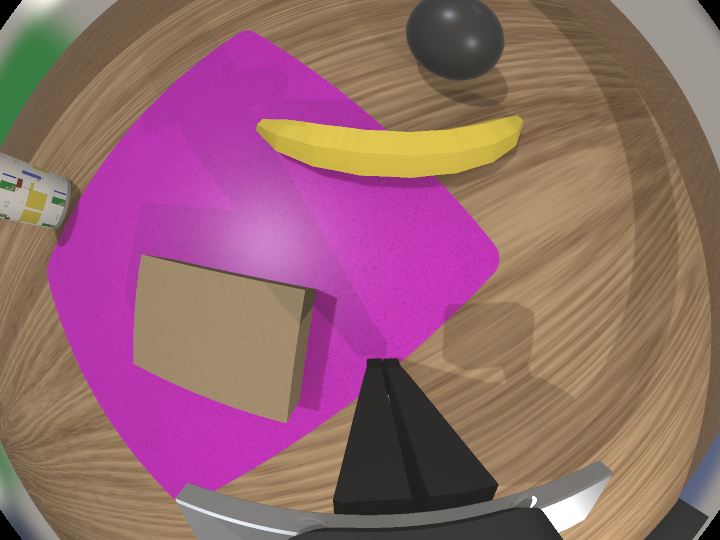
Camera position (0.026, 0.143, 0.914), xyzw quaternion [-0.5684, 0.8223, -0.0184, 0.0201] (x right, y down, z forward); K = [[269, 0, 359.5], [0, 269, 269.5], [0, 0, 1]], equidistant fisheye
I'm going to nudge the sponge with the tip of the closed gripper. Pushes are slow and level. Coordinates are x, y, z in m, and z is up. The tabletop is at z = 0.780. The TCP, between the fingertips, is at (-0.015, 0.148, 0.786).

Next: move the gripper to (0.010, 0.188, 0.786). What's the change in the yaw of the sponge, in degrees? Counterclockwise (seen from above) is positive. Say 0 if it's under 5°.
0

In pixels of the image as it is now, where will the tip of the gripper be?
(289, 346)

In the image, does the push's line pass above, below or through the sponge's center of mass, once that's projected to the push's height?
Through it
